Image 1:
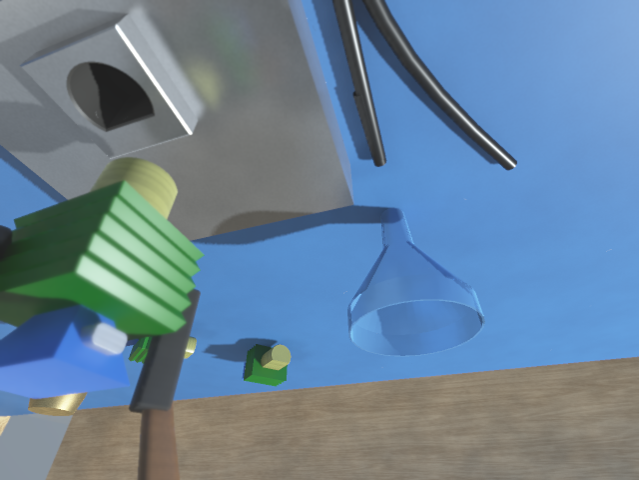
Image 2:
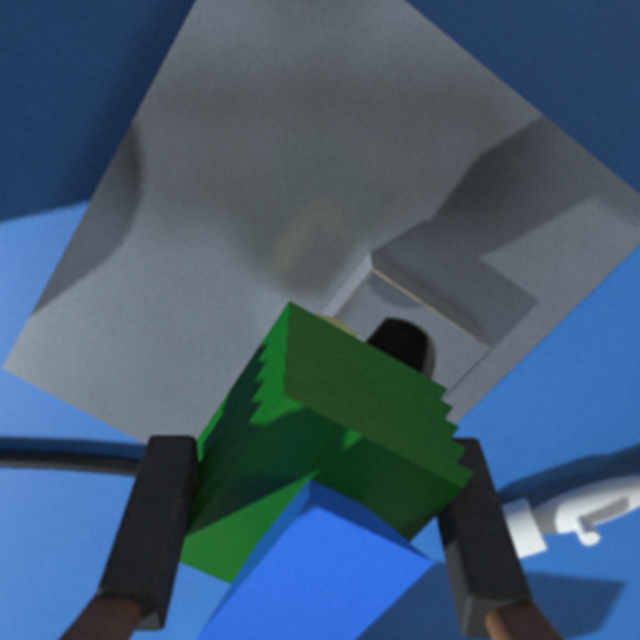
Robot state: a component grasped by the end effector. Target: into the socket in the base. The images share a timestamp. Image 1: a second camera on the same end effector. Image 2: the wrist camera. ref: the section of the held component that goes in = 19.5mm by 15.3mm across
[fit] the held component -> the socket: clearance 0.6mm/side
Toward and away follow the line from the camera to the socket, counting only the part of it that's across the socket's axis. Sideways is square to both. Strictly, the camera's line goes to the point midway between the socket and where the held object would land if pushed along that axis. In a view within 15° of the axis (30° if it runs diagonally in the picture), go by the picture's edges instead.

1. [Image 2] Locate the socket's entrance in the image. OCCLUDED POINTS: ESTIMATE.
[385, 364]
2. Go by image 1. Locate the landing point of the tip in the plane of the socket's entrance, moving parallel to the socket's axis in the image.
[157, 153]
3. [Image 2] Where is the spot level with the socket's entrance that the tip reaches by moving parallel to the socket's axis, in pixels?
[311, 323]
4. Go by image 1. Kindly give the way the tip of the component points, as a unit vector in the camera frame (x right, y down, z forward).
[0.00, -0.77, 0.64]
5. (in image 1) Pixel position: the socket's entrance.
[112, 103]
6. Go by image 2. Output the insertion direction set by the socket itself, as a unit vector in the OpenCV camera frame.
[0.04, -0.53, 0.85]
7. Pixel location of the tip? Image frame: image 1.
[142, 183]
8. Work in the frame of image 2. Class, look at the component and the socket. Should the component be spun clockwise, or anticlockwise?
clockwise
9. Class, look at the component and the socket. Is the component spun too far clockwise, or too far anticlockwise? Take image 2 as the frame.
anticlockwise
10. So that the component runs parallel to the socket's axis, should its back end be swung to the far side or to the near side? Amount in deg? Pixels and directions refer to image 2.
0°
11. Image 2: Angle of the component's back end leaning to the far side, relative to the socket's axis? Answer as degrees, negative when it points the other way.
0
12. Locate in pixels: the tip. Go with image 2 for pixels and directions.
[310, 359]
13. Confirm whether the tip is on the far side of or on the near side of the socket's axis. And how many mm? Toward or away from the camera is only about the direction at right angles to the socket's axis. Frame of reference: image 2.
10.9 mm to the near side
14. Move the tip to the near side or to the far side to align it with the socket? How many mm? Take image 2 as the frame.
10.9 mm to the far side
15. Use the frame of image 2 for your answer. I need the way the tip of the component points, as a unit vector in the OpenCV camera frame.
[0.04, -0.53, 0.85]
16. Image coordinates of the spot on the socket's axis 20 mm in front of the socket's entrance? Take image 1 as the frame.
[78, 146]
